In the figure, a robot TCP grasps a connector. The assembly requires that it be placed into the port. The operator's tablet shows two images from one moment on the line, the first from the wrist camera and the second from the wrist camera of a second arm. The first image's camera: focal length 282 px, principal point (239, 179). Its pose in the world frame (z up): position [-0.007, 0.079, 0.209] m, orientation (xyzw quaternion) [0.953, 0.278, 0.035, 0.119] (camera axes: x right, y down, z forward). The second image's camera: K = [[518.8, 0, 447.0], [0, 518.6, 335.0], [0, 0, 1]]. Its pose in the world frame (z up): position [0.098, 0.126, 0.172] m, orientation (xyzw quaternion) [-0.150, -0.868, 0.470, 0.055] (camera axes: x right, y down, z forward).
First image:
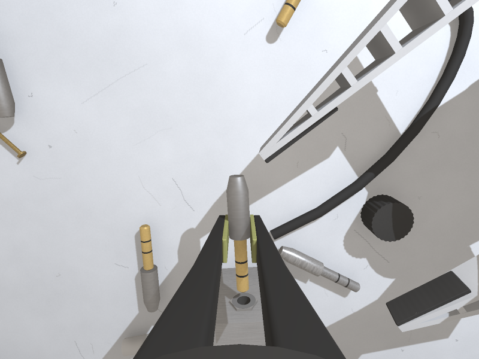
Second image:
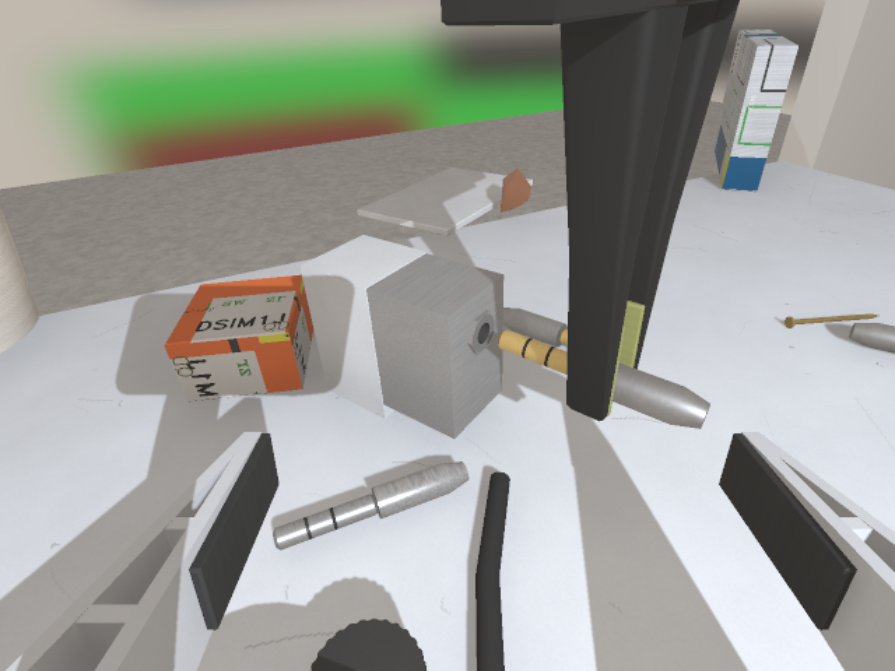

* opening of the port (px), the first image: (243, 300)
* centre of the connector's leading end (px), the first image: (242, 289)
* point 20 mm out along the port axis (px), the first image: (241, 266)
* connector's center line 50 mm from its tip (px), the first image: (237, 197)
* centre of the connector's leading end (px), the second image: (501, 338)
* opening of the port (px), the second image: (483, 333)
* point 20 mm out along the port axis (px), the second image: (539, 352)
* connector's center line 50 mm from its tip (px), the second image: (663, 400)
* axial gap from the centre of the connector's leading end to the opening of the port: 7 mm
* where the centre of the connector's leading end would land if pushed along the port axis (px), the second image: (483, 332)
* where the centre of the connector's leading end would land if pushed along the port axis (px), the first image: (243, 300)
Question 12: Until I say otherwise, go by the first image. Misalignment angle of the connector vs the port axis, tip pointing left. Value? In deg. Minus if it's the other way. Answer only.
0.1
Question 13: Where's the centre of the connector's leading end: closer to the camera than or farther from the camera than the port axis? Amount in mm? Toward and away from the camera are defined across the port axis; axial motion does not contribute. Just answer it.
0 mm
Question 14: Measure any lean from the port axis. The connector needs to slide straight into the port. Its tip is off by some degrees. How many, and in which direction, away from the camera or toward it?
2.1 degrees, toward the camera.
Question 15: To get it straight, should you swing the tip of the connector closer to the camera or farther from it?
farther
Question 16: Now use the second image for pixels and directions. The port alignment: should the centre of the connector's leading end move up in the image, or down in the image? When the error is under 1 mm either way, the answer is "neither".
neither
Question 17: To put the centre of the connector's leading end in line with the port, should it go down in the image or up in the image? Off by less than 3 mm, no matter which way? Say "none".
none
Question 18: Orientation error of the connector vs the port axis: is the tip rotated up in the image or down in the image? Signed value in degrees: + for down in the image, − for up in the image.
-1.7
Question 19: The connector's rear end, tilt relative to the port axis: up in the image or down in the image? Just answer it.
down
